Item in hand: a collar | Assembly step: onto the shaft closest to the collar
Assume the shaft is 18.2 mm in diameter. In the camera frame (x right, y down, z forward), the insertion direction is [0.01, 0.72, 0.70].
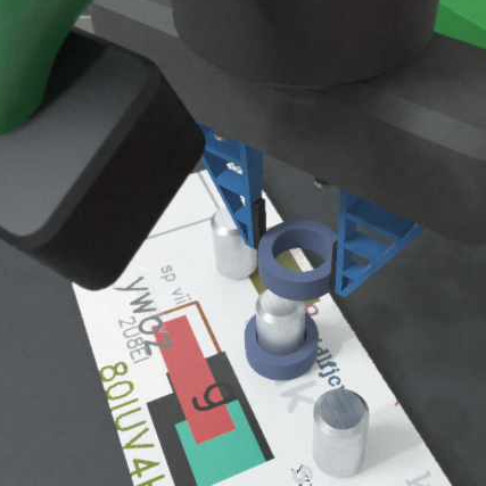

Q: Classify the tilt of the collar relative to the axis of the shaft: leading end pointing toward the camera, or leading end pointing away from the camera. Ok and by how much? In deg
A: away, 1°

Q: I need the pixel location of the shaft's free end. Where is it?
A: [280, 301]

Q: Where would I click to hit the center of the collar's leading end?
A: [299, 269]

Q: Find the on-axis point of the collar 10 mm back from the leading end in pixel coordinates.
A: [300, 249]

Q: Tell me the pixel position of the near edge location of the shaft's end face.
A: [280, 316]

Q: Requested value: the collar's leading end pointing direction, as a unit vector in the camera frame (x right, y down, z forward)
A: [-0.01, 0.70, 0.71]

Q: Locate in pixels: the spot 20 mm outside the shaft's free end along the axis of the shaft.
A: [278, 264]

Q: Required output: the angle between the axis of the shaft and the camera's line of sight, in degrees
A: 39°

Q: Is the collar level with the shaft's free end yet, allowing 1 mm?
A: no

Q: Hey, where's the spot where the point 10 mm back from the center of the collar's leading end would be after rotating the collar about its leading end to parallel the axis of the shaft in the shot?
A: [299, 249]

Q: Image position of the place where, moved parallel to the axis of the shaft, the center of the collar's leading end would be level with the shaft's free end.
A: [299, 299]

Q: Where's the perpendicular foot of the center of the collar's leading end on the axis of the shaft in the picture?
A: [279, 271]
